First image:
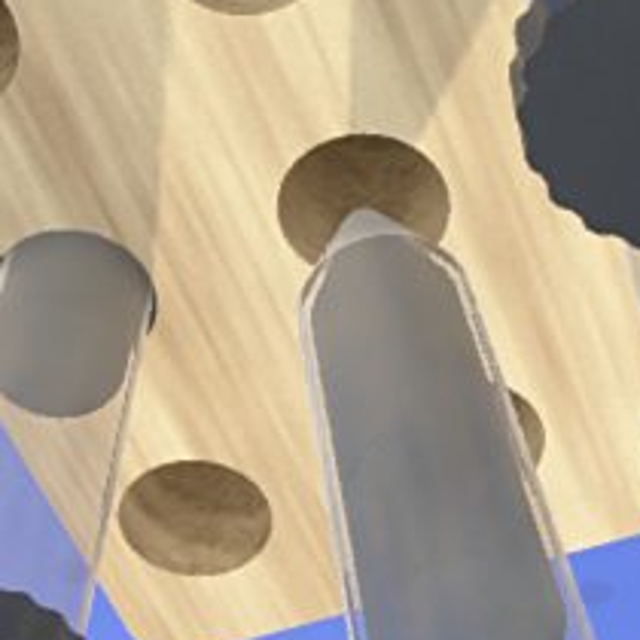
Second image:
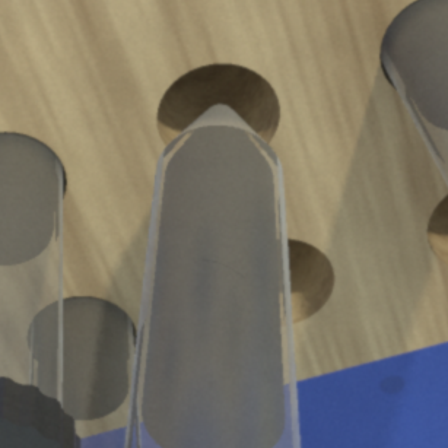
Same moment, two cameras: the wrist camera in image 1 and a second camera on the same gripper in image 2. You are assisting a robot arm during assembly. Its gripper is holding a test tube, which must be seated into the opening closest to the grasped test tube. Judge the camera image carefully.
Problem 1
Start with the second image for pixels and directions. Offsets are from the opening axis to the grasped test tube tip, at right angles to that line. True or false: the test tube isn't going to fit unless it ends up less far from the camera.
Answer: False
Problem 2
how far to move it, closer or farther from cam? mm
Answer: farther, 1.2 mm
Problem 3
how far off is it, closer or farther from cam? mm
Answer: closer, 1.2 mm
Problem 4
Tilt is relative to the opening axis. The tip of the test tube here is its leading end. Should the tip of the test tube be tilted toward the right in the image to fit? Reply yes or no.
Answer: no
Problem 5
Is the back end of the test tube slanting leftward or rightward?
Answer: It slants leftward.
